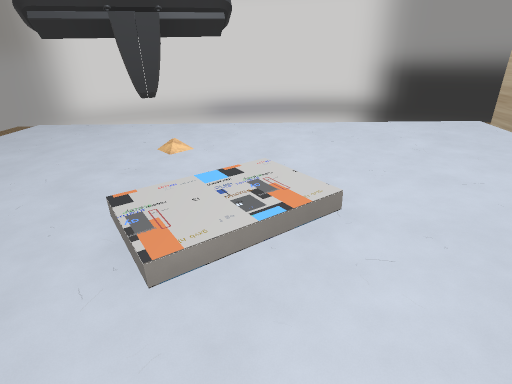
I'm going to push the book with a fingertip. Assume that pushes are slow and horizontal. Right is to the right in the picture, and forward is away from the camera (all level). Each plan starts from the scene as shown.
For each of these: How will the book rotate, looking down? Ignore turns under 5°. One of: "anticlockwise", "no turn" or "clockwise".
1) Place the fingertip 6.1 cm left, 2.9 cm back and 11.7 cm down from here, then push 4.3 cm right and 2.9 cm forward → no turn
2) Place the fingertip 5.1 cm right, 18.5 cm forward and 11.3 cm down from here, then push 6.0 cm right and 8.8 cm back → clockwise
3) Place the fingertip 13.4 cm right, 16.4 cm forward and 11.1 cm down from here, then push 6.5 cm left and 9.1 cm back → no turn
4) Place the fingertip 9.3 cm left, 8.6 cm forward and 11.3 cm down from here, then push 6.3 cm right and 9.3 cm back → anticlockwise
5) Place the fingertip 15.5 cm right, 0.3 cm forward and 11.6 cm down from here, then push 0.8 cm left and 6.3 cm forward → anticlockwise
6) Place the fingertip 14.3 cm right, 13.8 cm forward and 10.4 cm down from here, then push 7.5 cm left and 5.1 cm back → anticlockwise
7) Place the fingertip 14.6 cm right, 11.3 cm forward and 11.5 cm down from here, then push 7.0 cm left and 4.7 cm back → no turn
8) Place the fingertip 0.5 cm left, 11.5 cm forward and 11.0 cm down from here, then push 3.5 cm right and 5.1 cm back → no turn
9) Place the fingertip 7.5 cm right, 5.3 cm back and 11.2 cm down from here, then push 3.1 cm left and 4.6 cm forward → clockwise
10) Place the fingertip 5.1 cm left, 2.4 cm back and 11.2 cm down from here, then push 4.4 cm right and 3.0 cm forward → no turn
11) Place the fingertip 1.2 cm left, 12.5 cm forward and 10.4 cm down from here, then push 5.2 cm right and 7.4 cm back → no turn
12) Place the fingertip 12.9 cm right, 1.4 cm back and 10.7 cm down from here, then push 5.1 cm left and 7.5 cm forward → anticlockwise
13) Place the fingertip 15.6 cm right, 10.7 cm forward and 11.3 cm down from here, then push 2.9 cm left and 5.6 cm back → clockwise
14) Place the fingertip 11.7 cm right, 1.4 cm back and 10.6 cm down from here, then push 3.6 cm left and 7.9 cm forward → anticlockwise
